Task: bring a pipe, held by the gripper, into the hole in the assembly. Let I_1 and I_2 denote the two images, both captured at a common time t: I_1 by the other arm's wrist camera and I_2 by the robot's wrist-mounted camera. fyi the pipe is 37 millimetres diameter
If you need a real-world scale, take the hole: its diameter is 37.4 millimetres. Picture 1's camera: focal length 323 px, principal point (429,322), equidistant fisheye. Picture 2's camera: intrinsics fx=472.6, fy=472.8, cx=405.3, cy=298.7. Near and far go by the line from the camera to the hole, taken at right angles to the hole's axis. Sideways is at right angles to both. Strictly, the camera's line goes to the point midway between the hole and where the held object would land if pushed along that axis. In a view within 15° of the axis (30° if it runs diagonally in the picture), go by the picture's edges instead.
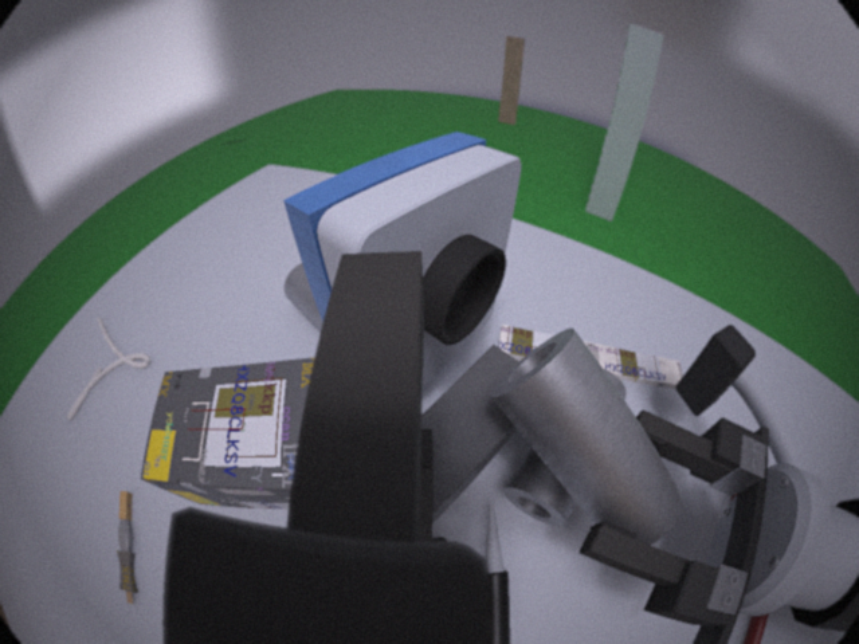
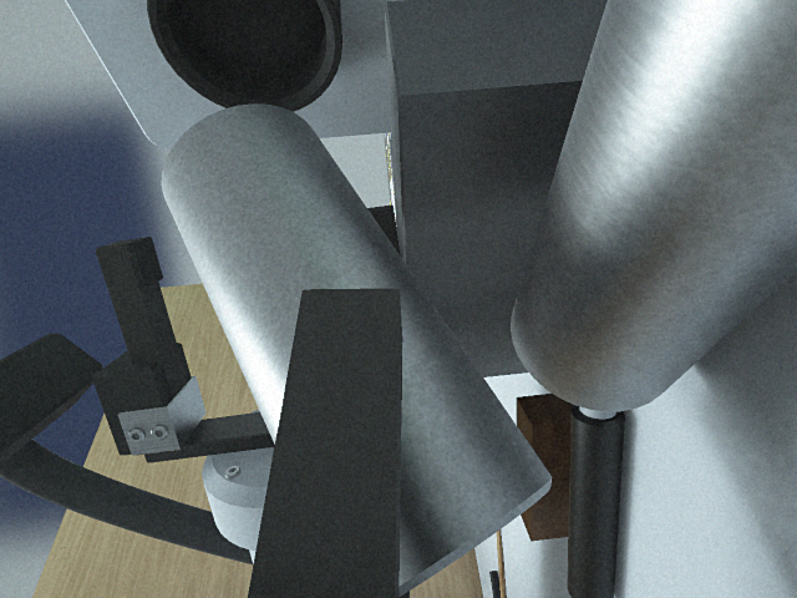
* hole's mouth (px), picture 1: (476,299)
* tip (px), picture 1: (532,361)
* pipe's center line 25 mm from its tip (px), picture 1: (572,414)
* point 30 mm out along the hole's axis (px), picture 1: (539,337)
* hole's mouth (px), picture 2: (250,38)
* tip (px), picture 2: (247,175)
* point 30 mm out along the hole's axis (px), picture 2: (240,117)
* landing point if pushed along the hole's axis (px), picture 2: (256,87)
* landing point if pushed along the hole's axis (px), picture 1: (457,313)

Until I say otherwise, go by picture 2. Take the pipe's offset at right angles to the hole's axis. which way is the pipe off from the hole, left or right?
right

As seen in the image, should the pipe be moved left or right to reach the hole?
Left

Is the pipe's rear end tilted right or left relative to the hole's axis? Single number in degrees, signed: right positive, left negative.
24.4

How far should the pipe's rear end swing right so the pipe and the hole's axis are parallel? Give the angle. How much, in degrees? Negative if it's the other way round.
-24.4

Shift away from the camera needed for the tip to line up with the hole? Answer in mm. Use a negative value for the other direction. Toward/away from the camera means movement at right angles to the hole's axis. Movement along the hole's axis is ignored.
-12.9

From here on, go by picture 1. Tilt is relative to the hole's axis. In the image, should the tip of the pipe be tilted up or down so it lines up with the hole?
down
